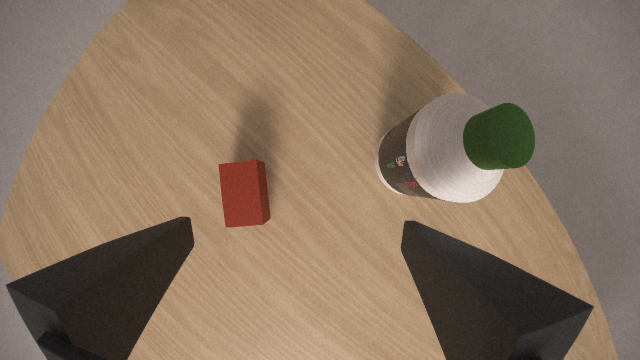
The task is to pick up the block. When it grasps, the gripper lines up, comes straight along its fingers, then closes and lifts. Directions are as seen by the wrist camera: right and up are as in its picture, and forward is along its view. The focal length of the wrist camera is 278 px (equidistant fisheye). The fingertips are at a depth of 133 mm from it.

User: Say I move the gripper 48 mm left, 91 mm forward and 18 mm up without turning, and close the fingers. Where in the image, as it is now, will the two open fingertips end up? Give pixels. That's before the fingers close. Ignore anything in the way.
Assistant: [188, 190] and [312, 192]

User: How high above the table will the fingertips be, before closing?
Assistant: 13 mm

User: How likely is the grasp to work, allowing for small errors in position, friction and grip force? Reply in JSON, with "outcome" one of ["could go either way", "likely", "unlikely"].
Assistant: {"outcome": "likely"}

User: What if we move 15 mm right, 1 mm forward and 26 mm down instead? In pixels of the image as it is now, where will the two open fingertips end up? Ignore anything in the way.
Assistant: [221, 280] and [424, 281]
